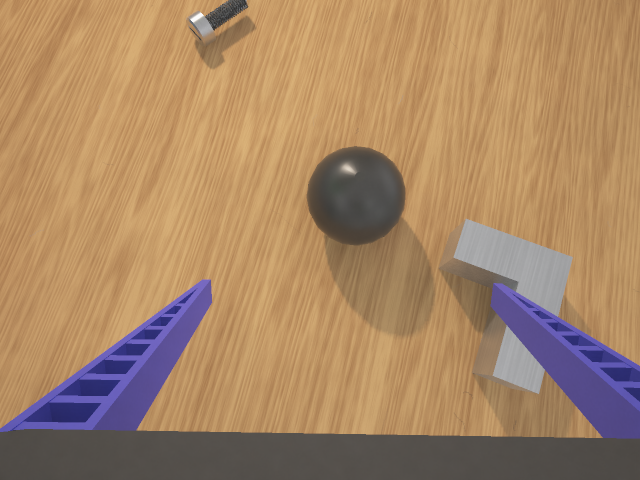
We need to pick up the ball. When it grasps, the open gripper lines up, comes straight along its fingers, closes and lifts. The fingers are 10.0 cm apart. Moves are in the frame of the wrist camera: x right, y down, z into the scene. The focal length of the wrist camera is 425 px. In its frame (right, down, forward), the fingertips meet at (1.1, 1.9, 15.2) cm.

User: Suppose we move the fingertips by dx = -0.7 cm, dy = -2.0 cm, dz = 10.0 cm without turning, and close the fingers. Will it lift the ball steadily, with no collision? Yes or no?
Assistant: No

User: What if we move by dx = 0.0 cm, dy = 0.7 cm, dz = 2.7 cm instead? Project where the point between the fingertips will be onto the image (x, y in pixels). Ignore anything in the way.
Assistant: (346, 301)

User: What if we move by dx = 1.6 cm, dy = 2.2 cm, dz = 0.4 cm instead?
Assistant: (394, 351)

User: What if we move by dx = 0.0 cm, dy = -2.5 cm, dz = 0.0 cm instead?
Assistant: (351, 221)

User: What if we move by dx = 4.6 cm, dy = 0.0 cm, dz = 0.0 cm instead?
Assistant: (479, 292)
